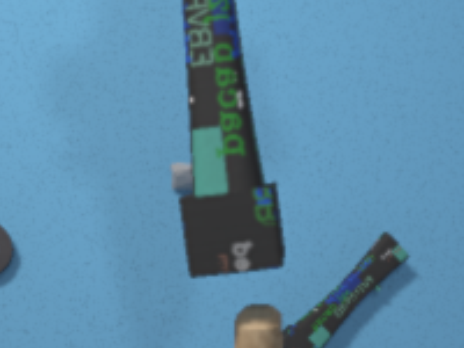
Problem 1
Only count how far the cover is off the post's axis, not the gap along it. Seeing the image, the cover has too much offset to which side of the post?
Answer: The left
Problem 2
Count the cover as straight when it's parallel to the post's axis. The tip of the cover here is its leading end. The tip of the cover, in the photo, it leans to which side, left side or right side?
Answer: right
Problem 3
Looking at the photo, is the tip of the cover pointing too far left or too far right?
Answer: It's pointing too far right.
